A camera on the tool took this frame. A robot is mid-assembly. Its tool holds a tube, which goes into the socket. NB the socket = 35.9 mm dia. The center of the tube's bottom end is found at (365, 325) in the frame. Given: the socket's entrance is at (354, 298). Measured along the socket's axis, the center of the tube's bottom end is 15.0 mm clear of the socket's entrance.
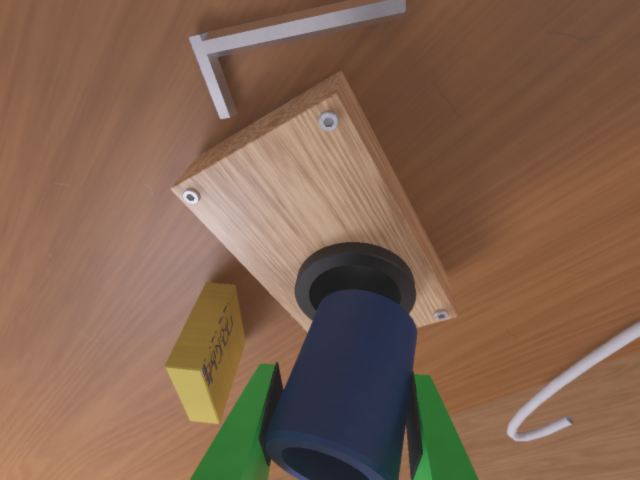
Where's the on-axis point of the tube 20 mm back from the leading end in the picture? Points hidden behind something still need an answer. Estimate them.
(351, 377)
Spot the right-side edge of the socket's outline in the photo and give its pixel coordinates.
(400, 300)
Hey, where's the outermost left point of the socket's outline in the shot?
(309, 296)
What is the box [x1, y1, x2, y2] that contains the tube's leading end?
[317, 289, 417, 356]
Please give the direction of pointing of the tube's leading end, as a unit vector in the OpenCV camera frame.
[0.30, -0.60, 0.74]
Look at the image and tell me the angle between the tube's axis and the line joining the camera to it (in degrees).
54
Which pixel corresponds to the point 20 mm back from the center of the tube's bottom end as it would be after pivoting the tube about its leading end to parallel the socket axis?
(365, 379)
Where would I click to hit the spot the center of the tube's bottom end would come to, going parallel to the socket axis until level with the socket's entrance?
(365, 293)
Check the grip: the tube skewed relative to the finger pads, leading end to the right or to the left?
Right
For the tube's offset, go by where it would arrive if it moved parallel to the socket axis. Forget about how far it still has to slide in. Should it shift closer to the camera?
No
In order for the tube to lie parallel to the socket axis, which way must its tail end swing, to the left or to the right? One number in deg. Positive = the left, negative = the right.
-12
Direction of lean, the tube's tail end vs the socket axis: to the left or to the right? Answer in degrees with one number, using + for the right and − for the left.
-12
